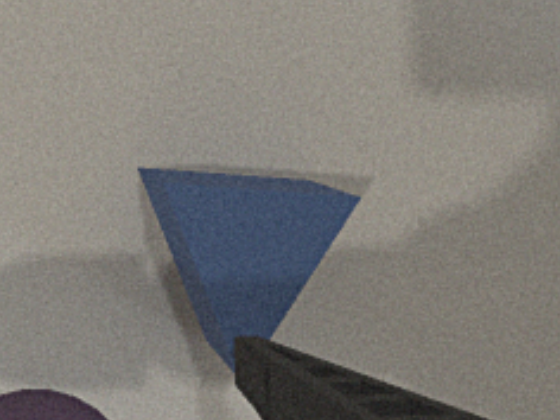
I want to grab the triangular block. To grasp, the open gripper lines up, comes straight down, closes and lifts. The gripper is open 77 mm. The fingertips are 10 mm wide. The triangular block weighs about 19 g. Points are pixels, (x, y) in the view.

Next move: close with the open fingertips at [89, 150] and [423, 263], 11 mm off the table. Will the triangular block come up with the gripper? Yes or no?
Yes
